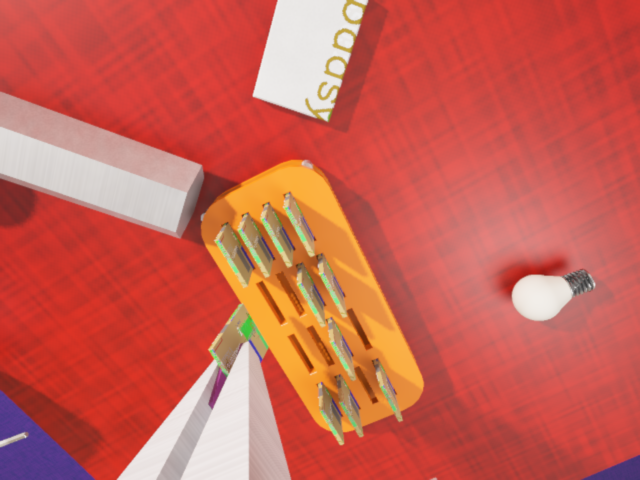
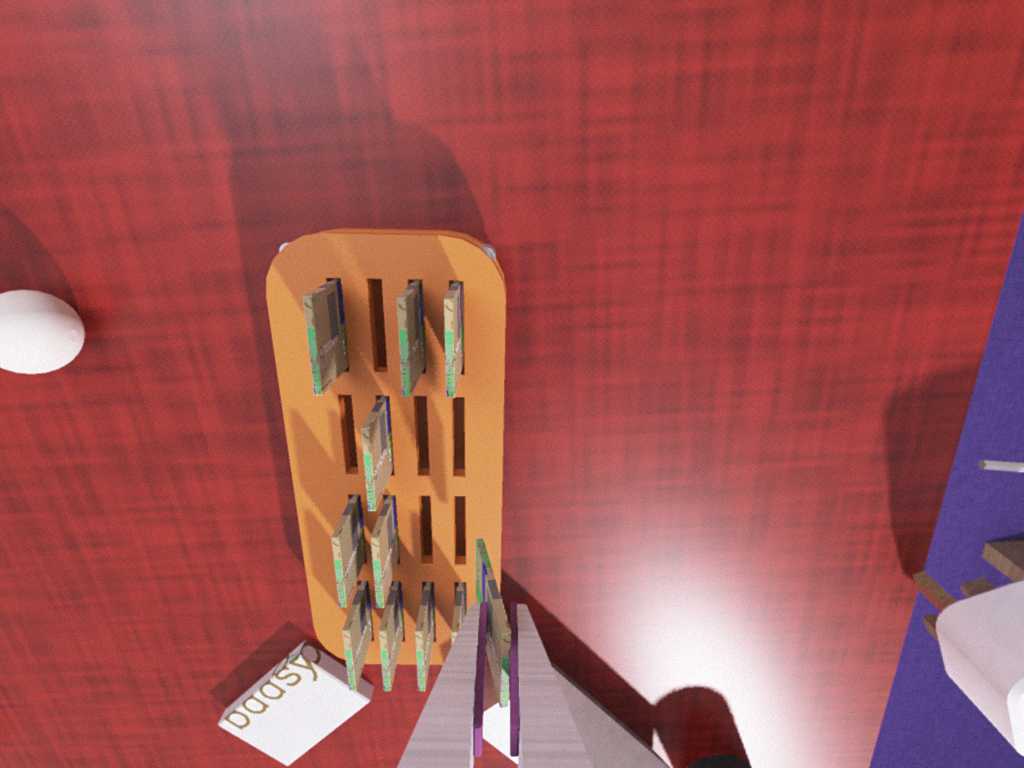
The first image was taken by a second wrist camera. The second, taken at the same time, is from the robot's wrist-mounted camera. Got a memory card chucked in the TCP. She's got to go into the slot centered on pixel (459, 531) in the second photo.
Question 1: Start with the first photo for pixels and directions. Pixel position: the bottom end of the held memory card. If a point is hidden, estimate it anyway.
[254, 325]

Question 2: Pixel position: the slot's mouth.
[272, 303]

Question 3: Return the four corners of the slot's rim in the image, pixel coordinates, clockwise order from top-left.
[255, 283], [262, 280], [287, 322], [281, 325]

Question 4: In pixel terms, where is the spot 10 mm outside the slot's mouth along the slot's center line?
[270, 314]

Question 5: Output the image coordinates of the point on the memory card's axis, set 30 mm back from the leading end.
[228, 370]

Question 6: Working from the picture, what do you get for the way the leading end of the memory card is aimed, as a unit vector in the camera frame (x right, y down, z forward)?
[0.20, -0.39, 0.90]

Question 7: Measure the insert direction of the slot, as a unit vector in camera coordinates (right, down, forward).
[-0.03, -0.34, 0.94]

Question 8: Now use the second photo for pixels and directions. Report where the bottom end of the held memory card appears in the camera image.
[479, 571]

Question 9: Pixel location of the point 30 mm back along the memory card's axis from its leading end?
[503, 664]

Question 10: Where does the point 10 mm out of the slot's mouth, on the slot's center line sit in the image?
[456, 553]

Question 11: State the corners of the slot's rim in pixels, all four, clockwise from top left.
[453, 496], [465, 496], [465, 565], [454, 565]

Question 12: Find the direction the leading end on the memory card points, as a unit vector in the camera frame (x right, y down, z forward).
[-0.24, -0.38, 0.89]

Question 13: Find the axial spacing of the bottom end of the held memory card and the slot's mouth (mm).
16.4 mm

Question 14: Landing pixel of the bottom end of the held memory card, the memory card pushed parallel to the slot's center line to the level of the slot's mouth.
[481, 535]

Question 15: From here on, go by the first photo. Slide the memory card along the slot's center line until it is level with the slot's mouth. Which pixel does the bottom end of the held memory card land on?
[258, 307]

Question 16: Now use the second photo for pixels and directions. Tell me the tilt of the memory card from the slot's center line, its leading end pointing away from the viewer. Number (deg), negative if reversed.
-1

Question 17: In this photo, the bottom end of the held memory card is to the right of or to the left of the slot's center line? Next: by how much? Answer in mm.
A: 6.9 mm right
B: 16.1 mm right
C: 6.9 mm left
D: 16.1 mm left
A

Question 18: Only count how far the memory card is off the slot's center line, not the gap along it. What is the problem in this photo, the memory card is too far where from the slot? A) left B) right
B

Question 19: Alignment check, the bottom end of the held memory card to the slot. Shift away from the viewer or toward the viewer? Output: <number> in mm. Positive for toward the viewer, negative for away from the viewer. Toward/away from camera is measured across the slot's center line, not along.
0.5

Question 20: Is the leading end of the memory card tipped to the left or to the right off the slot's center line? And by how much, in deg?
left, 14°

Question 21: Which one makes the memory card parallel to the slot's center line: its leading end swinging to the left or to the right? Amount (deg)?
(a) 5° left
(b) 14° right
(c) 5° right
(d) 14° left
b

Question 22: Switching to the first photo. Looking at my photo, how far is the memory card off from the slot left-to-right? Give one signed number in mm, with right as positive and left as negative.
-6.1 mm

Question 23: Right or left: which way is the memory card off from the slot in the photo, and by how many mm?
Left, 6.1 mm

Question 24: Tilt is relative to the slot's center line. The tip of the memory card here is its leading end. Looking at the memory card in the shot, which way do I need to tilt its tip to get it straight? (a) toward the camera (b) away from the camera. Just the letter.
b

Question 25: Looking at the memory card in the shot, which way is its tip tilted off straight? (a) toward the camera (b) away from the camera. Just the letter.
a
